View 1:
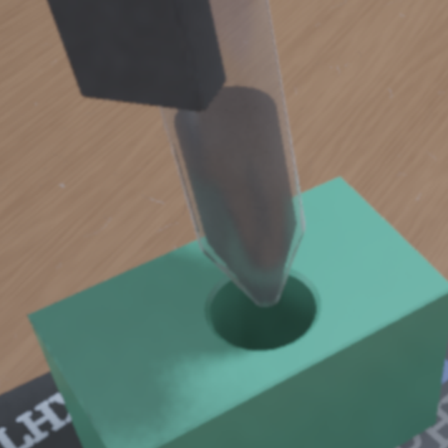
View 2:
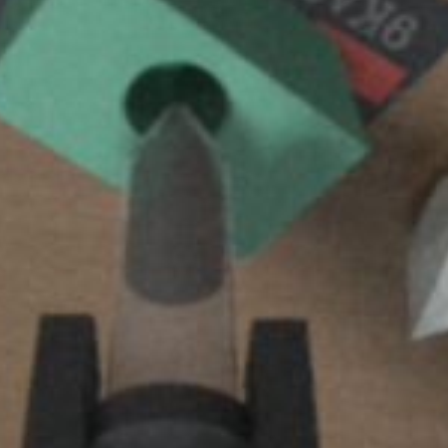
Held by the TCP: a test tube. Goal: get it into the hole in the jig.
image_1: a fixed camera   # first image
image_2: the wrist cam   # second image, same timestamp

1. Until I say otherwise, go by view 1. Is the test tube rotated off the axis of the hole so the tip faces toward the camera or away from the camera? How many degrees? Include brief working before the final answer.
If it were straight, the test tube would be seen about 42° from end-on
It's seen about 45° from end-on
Its tail end leans 45 - 42 = 3° away from the camera, so its tip points toward the camera
Answer: Toward, 3°

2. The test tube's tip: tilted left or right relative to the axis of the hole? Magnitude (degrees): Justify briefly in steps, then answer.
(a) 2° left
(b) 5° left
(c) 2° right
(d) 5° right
Tip at (266, 297)
50 mm back along its center line: (223, 106)
If it were straight, that would be at (248, 112)
The difference has a component of 24.0 px left
At about 5.57 px/mm, that's 24.0 / 5.57 = 4.3 mm
Its tail end leans asin(4.3 / 50) = 5° that way, so its tip points right
Answer: d

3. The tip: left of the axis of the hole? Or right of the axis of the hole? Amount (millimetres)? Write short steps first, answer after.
Tip at (266, 297), hole at (263, 306)
Gap along the axis ≈ 3.6 mm
Pushed straight in, it lands at (268, 308)
Its miss has a component of 4.6 px right
Scale that way ≈ 4.42 px/mm
Offset = 4.6 / 4.42 = 1.0 mm
Answer: Right, 1.0 mm
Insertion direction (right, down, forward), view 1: [-0.02, 0.64, 0.77]
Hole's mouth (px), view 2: (176, 109)
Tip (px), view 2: (177, 112)
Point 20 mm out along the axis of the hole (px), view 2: (176, 160)
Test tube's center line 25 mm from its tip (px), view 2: (176, 189)
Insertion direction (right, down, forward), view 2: [0.01, -0.63, 0.77]
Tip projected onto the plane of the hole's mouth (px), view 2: (177, 104)

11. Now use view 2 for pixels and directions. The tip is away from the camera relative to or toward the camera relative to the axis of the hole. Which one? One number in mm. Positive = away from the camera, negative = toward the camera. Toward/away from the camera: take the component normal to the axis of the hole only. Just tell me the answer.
-1.3

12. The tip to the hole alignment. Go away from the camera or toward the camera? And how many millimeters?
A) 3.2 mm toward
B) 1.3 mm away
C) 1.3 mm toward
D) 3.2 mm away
B

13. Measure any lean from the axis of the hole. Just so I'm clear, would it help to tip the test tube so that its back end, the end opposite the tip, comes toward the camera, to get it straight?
Yes

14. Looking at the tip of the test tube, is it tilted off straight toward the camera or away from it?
Toward
